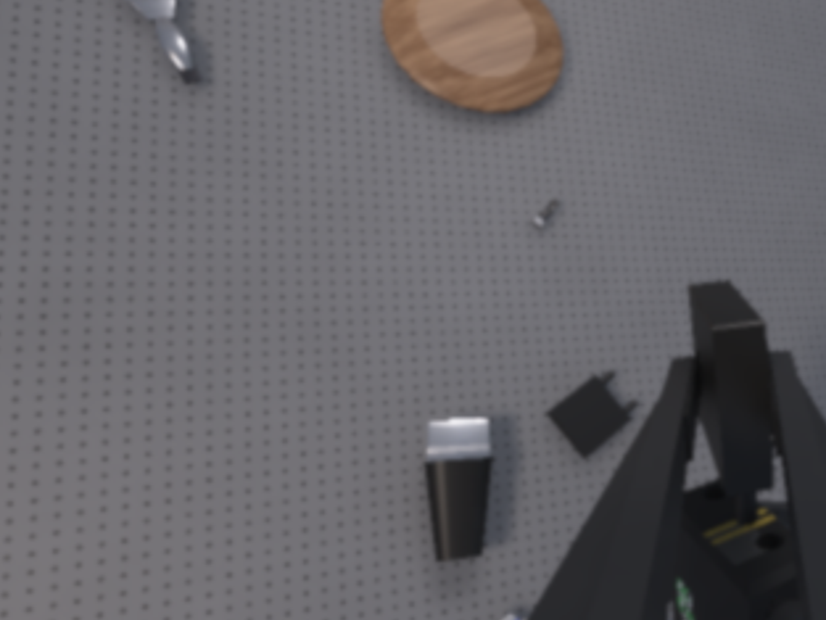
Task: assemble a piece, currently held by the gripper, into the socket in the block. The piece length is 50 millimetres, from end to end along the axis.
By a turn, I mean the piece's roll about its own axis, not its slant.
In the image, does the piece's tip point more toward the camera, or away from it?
away

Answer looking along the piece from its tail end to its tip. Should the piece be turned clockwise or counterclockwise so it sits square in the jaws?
clockwise

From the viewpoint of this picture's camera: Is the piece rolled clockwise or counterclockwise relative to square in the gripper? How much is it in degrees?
counterclockwise, 11°

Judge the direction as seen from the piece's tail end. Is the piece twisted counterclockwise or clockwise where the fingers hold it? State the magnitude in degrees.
counterclockwise, 11°
